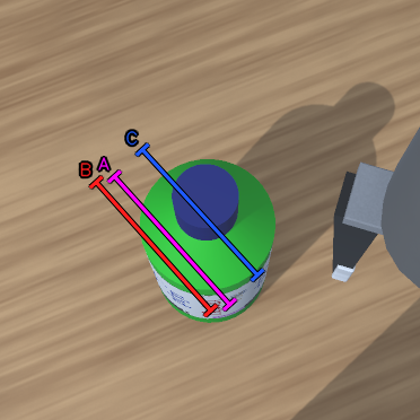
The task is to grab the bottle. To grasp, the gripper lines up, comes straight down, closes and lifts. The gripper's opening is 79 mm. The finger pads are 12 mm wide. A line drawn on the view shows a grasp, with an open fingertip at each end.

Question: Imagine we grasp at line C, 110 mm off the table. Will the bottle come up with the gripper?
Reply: Yes.
